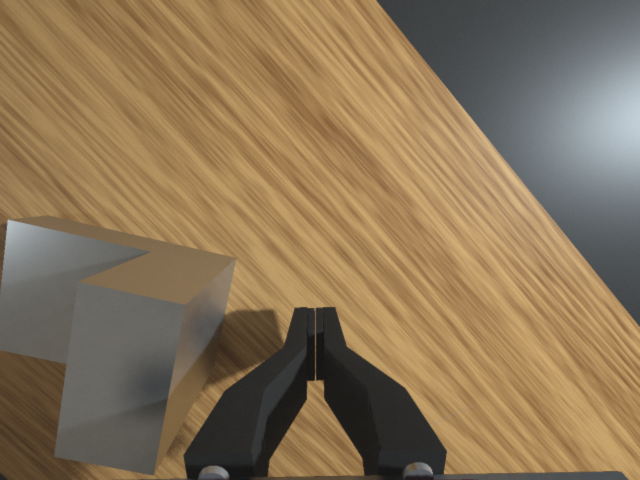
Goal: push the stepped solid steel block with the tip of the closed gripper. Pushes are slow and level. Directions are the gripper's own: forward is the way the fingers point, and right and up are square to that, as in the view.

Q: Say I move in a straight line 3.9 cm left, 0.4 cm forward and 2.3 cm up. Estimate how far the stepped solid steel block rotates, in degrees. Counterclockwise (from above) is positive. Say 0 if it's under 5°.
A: 11
